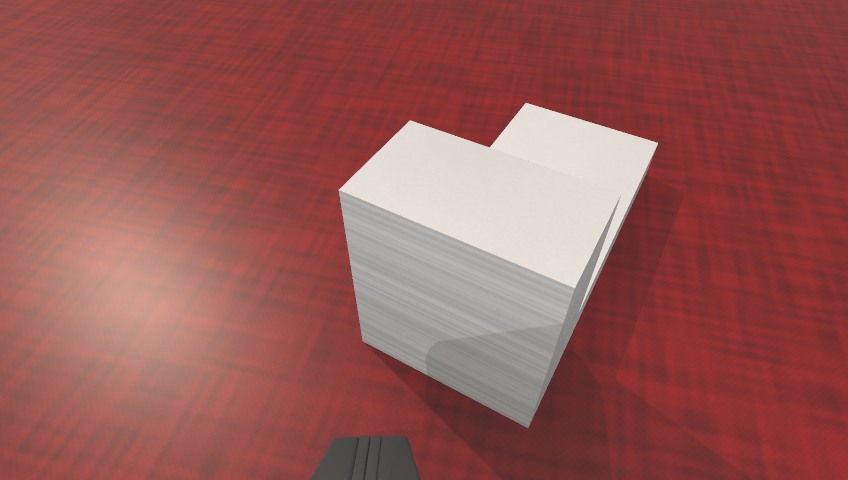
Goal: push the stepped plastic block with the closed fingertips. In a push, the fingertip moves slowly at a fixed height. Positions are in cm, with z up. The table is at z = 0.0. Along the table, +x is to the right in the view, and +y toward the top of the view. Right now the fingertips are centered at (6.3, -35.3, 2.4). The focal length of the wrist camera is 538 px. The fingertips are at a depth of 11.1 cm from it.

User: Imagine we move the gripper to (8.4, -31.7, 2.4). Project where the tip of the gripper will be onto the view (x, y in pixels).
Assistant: (463, 302)

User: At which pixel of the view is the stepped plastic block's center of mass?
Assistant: (508, 240)

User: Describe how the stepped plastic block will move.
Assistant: It slides along with almost no turn.

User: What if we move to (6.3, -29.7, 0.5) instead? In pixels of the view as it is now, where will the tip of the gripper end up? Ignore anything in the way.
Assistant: (388, 288)

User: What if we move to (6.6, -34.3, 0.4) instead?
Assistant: (391, 437)

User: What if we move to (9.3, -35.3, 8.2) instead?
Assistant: (571, 267)

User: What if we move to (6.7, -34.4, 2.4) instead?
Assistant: (391, 401)
